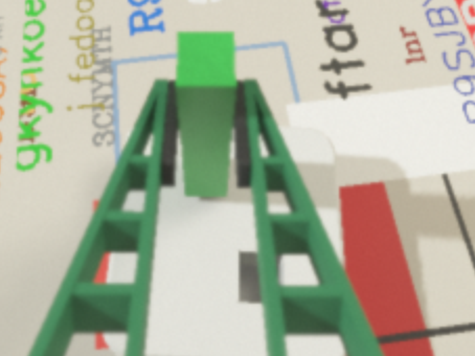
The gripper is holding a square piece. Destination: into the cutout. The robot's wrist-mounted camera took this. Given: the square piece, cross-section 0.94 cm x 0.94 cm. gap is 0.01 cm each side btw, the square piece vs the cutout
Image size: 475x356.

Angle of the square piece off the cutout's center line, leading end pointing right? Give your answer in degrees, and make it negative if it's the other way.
0
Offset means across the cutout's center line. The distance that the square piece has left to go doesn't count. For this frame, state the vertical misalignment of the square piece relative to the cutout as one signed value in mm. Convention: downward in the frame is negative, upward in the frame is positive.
+19.9 mm
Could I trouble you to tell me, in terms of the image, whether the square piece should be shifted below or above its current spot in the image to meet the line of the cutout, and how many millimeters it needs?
Below, 19.9 mm
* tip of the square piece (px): [205, 174]
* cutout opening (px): [261, 277]
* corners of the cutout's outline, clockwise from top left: [238, 250], [283, 253], [284, 305], [237, 302]
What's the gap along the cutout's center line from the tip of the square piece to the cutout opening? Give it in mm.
Can't tell exactly when looking along the axis: about 0 to 11 mm. A side view would settle it.
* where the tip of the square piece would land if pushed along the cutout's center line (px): [205, 178]
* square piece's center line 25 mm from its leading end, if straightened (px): [205, 133]
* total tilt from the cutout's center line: 0°
